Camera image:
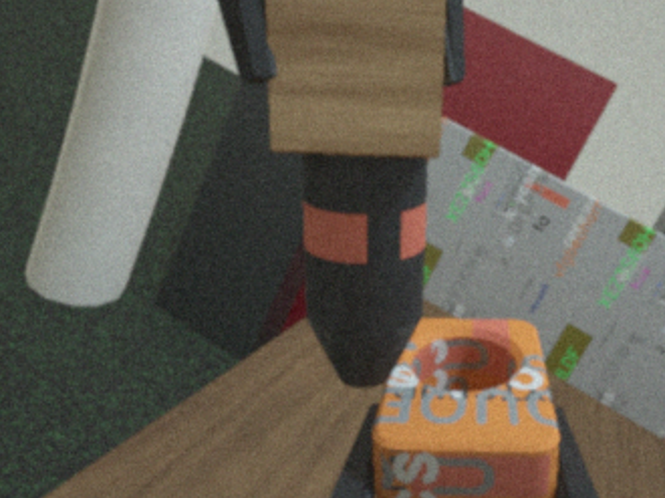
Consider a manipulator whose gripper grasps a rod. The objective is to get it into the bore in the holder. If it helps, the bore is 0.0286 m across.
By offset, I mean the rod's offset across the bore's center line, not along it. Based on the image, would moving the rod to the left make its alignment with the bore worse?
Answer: Yes
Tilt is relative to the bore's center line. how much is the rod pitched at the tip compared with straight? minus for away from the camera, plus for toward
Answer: +2°
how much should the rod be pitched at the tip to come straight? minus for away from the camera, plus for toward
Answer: -2°
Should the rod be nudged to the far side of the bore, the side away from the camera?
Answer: Yes
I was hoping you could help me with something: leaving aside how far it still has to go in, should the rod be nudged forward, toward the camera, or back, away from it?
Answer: back
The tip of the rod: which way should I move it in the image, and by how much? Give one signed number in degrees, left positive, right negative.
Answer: -2°
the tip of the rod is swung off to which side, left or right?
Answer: left
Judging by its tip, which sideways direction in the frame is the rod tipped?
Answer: Left
